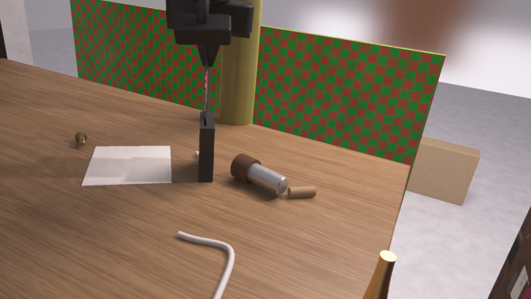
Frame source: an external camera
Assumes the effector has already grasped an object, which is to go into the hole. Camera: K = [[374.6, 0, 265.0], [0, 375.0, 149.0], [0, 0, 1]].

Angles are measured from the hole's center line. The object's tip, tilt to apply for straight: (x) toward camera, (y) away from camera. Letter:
y

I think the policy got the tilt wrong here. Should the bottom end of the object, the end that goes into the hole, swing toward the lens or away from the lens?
away
